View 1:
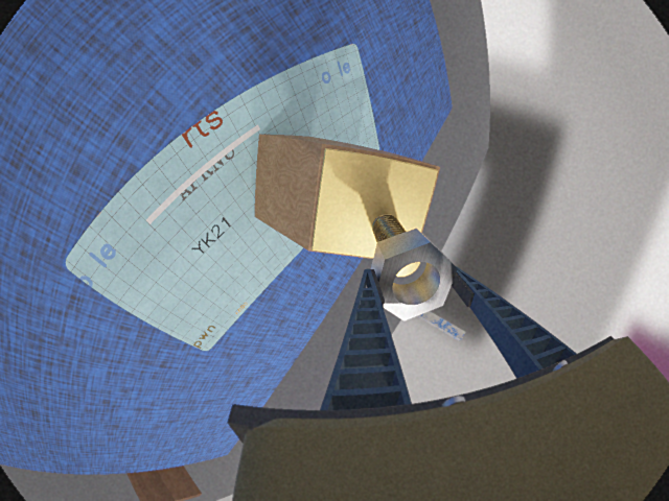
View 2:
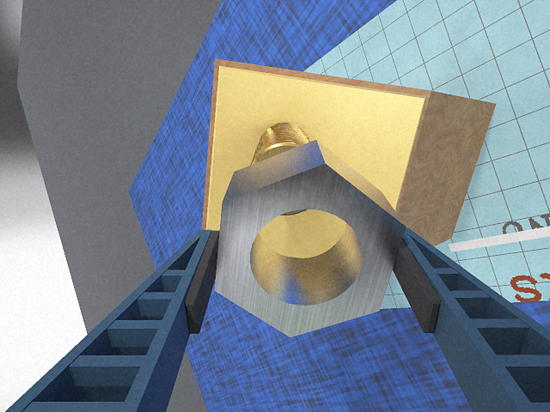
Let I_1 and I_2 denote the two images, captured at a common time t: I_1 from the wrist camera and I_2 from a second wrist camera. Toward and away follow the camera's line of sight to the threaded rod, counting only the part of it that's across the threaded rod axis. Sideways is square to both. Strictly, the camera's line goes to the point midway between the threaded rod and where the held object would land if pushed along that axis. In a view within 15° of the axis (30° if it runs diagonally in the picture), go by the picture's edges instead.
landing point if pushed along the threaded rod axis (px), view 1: (399, 252)
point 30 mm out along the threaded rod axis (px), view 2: (287, 216)

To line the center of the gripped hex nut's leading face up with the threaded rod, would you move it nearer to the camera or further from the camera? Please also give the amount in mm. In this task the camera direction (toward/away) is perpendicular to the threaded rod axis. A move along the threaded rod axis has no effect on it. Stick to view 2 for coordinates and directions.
nearer, 7 mm

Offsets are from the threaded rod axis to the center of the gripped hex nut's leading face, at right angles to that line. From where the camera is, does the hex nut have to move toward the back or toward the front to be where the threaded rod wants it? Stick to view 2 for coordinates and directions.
front
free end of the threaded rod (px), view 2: (285, 181)
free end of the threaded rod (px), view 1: (403, 261)
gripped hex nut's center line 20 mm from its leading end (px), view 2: (305, 259)
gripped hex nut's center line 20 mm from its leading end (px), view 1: (416, 284)
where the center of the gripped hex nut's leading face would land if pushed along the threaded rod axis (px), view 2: (298, 201)
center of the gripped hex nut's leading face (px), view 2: (301, 219)
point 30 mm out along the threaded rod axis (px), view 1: (418, 291)
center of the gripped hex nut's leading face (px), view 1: (405, 265)

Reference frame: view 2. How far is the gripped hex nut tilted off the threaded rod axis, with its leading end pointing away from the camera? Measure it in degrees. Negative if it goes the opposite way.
-4.4

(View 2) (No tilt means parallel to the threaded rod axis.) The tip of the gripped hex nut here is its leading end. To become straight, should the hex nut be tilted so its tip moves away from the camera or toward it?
It should be tilted so its tip moves away from the camera.

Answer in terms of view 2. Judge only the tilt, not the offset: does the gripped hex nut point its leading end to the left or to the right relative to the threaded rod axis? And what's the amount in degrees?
right, 0.4 degrees

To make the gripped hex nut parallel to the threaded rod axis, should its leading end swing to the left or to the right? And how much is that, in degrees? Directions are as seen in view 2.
left, 0.4 degrees
